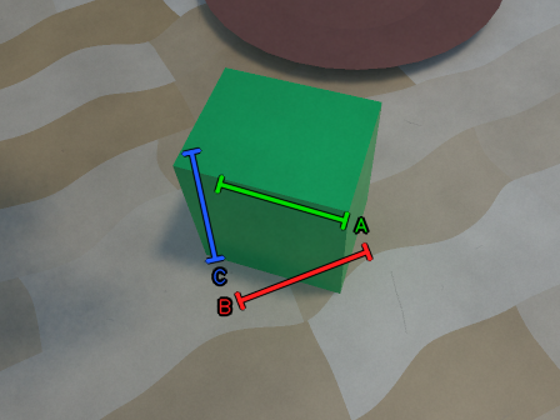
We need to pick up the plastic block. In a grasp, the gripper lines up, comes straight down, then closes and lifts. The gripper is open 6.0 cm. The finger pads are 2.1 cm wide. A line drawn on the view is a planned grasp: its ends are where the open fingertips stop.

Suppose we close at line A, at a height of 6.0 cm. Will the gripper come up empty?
Yes.
